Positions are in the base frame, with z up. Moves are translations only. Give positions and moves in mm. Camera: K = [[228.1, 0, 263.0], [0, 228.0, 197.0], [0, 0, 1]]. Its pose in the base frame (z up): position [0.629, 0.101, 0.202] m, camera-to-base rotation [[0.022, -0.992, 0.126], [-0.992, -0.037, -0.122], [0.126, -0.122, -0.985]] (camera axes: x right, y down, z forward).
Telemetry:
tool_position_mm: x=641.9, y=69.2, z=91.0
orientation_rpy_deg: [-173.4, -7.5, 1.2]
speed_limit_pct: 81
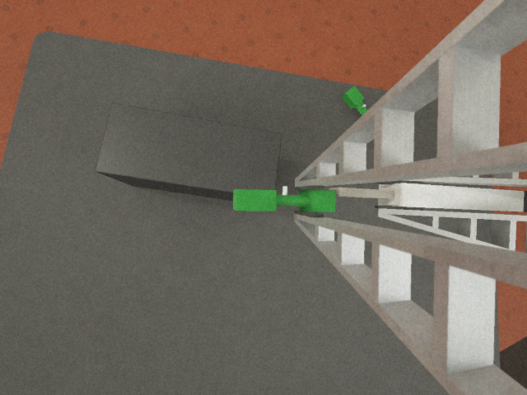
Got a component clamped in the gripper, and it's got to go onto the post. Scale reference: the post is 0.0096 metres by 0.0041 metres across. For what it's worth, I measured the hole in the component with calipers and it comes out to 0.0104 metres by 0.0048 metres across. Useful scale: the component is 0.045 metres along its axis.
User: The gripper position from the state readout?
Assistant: x=641.9, y=69.2, z=91.0
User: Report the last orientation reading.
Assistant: [-173.4, -7.5, 1.2]
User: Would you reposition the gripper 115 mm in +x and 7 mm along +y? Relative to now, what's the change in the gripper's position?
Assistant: x=115.0, y=7.0, z=0.0
